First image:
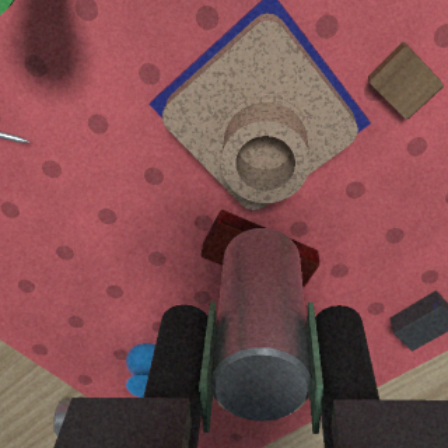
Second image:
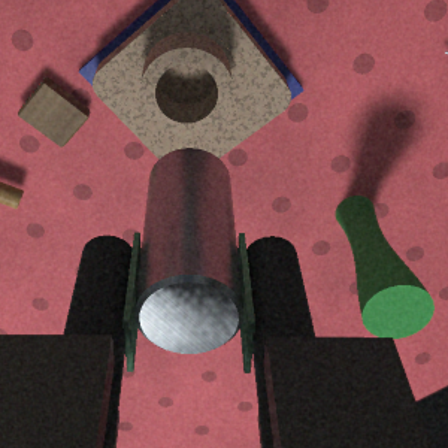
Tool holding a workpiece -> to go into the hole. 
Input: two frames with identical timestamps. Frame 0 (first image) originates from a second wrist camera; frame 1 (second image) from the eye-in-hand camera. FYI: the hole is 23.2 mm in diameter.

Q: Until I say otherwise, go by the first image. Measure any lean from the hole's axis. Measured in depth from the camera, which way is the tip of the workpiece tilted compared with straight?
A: Away from the camera
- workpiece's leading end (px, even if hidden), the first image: (261, 259)
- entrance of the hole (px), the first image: (265, 164)
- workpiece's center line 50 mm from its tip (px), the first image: (261, 377)
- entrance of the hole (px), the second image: (186, 94)
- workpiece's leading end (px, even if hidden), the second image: (189, 181)
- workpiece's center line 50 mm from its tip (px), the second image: (189, 306)
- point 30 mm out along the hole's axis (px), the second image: (186, 128)
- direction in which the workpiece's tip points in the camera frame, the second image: [0.02, -0.57, 0.82]
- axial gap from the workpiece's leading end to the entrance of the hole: 64.8 mm
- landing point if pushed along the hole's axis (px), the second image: (189, 95)
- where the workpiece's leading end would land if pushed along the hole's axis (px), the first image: (263, 163)
